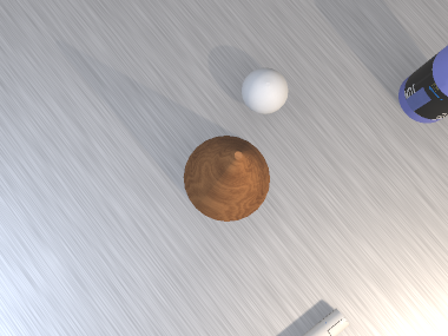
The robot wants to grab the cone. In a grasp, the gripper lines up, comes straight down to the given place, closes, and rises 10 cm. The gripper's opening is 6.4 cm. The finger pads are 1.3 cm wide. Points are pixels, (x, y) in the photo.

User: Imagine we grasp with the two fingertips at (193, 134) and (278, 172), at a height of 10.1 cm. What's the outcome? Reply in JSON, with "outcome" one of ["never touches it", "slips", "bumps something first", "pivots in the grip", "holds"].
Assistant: {"outcome": "holds"}
